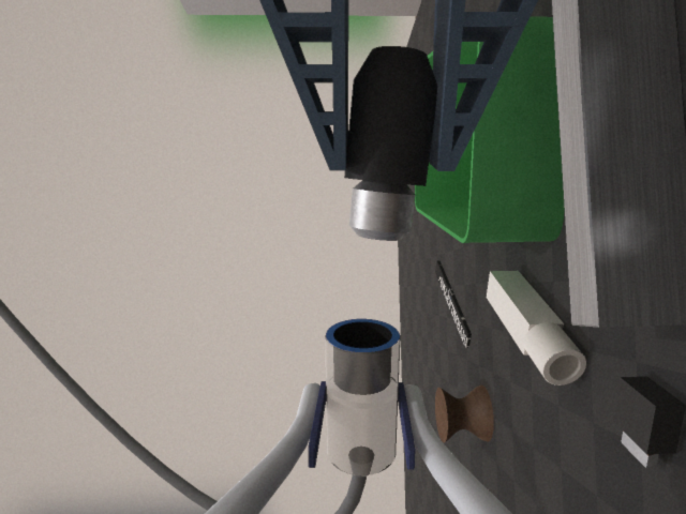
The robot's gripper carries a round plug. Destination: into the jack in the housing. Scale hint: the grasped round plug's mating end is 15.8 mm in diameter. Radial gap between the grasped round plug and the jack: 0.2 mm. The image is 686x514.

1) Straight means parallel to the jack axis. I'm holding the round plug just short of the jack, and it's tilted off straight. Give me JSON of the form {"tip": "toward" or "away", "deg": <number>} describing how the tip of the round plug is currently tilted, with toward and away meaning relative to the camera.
{"tip": "toward", "deg": 8}
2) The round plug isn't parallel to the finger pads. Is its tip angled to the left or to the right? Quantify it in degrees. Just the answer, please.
left, 5°
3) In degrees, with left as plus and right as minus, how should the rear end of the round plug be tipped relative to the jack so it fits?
+5°
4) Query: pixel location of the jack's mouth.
[362, 334]
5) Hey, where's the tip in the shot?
[378, 237]
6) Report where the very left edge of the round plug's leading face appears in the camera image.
[357, 234]
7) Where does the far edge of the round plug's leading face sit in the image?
[378, 234]
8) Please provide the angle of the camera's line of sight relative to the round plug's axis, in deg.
83°
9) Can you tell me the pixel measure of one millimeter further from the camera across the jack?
1.6
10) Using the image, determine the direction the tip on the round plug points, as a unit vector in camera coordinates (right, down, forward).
[-0.10, 0.98, 0.20]
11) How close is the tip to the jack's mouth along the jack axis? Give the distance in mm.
27.8 mm
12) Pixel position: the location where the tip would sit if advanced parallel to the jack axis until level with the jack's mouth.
[376, 334]
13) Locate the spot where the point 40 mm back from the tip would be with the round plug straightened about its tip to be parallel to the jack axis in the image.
[382, 68]
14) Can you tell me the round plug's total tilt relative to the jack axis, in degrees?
9°
